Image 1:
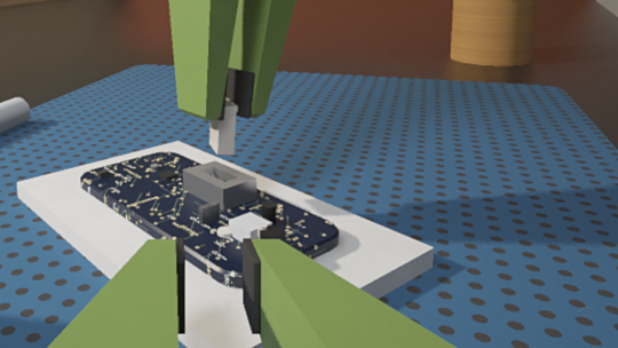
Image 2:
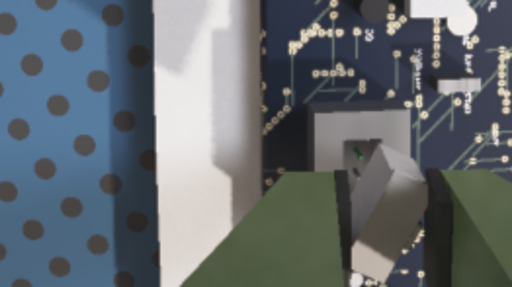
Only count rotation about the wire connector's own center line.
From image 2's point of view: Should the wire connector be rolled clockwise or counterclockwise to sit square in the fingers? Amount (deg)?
27.2° counterclockwise
